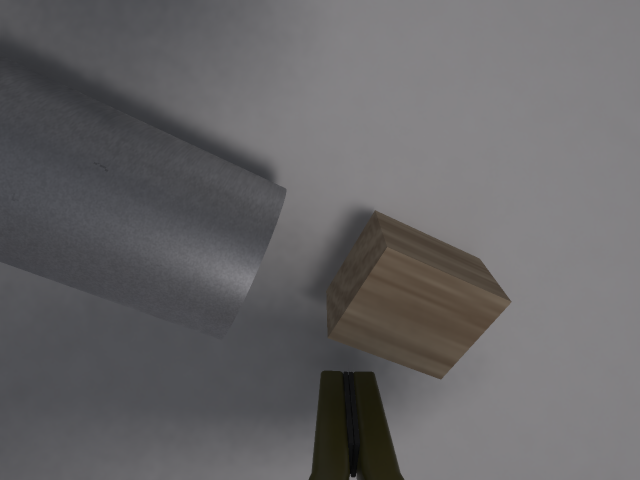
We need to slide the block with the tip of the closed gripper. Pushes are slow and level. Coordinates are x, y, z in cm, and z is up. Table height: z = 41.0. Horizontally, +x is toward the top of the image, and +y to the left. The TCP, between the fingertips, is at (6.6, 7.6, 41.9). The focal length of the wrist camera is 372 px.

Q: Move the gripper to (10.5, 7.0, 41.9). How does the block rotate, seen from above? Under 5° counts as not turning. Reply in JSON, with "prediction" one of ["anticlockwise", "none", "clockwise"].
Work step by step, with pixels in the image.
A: The push goes from (346, 387) to (378, 264).
In the image, it goes mostly up.
The center of mass is at (408, 295).
The push's line passes left of the center of mass.
Pushing up, left of the center of mass, turns it clockwise.
Answer: {"prediction": "clockwise"}

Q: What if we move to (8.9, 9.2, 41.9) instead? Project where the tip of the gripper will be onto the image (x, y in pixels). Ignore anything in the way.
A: (283, 322)

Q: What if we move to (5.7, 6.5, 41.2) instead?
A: (381, 392)

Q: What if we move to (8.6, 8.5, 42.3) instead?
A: (310, 345)

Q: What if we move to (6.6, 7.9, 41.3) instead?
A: (333, 373)
